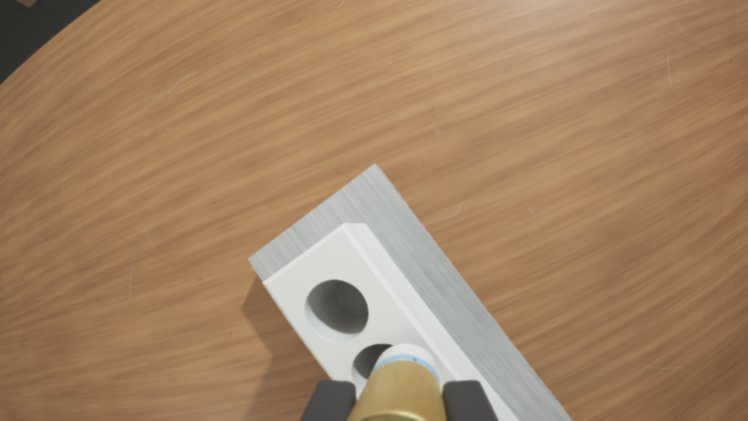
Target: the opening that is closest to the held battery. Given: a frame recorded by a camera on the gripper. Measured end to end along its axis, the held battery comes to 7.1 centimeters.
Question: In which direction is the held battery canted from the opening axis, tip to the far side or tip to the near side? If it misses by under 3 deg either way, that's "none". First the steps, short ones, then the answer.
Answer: If it were straight, the held battery would be seen about 21° from end-on
It's seen about 14° from end-on
Its tail end leans 21 - 14 = 7° to the near side, so its tip points to the far side
Final answer: Far side

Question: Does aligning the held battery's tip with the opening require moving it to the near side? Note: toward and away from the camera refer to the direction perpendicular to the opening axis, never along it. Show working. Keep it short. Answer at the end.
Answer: Tip at (406, 372), opening at (383, 373)
Gap along the axis ≈ 7.2 mm
Pushed straight in, it lands at (407, 365)
Its miss has a component of 13.5 px to the near side
Scale that way ≈ 2.53 px/mm
Offset = 13.5 / 2.53 = 5.3 mm
Final answer: No
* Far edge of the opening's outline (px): (375, 400)
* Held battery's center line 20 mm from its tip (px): (403, 389)
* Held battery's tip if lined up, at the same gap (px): (381, 380)
